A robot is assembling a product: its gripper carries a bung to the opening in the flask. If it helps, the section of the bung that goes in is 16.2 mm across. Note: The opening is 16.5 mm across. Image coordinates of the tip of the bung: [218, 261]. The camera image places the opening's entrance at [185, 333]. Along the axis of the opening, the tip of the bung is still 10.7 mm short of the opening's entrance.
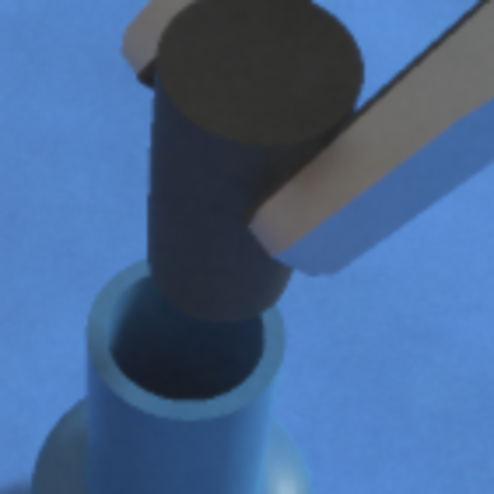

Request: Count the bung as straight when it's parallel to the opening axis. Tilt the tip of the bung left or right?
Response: Right
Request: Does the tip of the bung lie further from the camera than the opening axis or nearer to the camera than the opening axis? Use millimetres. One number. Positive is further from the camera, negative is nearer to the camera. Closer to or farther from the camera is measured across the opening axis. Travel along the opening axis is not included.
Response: 2
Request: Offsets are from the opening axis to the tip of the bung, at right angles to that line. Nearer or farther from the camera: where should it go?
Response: nearer
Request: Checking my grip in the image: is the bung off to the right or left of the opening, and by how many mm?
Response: Right, 3 mm
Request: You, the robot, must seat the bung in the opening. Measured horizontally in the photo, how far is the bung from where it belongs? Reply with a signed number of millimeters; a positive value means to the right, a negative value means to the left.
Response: +3 mm
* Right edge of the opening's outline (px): [265, 341]
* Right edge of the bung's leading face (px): [290, 270]
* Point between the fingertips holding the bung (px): [212, 161]
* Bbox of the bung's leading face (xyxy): [147, 204, 290, 322]
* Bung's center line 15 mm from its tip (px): [237, 170]
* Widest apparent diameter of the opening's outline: 159 px
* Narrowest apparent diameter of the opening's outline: 132 px
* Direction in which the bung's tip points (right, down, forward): [0.02, 0.55, 0.83]
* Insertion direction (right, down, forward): [0.07, 0.57, 0.82]
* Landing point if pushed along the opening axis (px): [212, 320]
